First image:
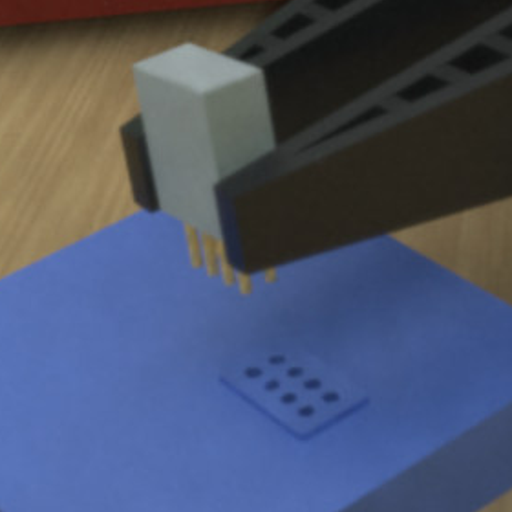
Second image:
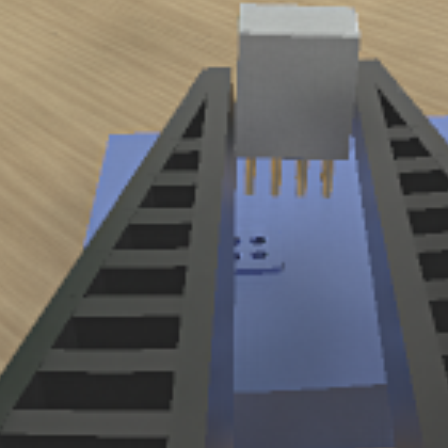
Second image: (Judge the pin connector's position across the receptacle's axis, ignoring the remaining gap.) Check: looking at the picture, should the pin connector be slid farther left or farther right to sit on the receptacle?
Farther left
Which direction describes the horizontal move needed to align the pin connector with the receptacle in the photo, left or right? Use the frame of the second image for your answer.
Left
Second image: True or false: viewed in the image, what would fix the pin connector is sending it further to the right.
False
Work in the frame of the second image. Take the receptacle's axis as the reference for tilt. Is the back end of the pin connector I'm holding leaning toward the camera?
Yes.
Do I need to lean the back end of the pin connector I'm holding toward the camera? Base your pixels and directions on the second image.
No.
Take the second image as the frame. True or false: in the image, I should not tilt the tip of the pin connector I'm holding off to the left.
True
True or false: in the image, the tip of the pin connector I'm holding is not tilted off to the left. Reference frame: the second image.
False
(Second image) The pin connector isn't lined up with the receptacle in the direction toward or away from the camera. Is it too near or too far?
Too near
